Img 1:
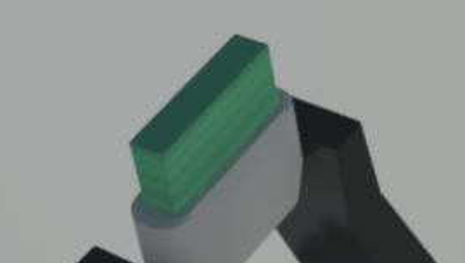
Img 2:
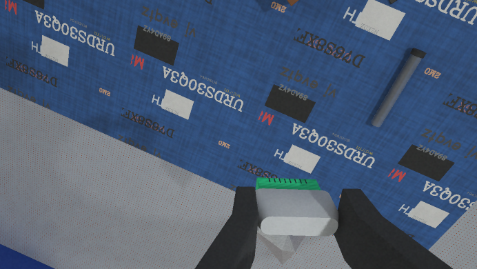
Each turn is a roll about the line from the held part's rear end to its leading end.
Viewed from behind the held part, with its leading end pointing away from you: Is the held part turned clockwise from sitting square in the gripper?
yes
